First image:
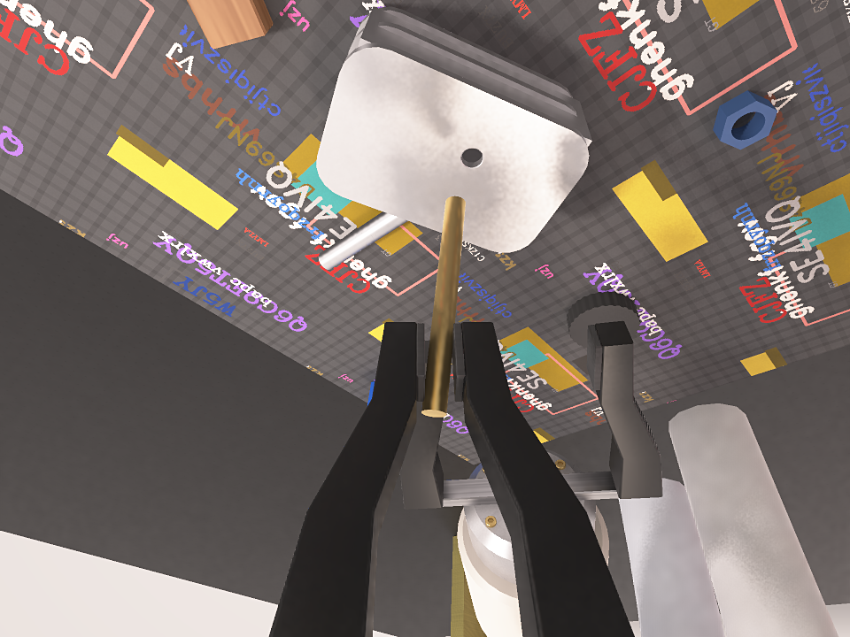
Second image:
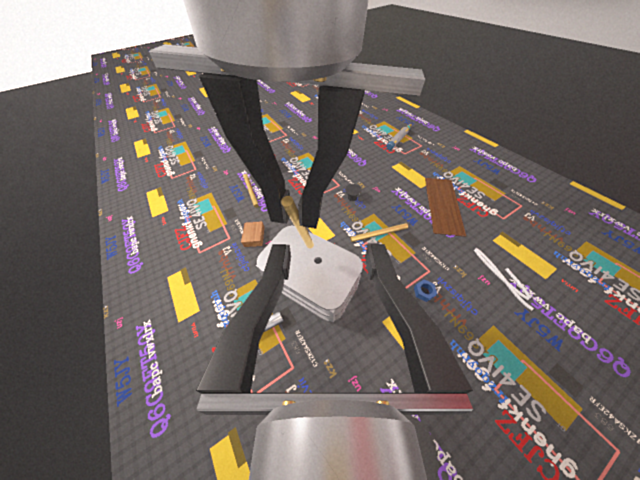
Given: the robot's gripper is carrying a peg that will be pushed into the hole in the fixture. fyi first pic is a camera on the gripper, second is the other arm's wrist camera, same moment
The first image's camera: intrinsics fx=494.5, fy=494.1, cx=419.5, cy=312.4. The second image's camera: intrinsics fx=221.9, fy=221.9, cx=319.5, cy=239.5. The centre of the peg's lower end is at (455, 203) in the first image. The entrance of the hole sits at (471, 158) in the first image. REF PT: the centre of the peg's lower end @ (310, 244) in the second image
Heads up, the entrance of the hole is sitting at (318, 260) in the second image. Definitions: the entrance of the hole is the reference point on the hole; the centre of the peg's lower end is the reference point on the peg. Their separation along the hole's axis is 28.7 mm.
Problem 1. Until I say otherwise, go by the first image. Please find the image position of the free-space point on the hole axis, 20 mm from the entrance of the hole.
(471, 187)
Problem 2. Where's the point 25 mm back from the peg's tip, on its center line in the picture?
(449, 260)
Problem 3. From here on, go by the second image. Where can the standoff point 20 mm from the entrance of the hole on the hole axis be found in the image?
(317, 249)
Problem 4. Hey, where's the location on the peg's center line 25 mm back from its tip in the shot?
(304, 234)
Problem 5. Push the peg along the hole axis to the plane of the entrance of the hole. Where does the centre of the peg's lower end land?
(312, 260)
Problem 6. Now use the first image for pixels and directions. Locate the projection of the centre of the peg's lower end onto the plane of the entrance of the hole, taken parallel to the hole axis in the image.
(457, 160)
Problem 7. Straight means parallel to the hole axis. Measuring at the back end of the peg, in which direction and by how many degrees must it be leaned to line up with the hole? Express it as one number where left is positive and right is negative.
-3.2°
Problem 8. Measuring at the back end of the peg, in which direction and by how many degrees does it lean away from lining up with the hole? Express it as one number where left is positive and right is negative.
+3.2°
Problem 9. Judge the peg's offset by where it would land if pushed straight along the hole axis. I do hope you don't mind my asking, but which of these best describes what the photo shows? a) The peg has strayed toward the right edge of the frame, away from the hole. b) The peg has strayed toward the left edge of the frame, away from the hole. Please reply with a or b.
b
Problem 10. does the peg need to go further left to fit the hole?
no
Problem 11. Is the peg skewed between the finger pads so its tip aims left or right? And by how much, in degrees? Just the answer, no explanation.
6.5° right
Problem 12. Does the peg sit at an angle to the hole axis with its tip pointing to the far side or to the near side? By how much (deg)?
14.3° to the near side
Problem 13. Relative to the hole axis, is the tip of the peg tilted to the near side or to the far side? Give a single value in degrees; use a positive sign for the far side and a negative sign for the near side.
-14.3
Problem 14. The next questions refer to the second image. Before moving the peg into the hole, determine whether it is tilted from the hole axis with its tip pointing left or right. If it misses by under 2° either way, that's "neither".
Right
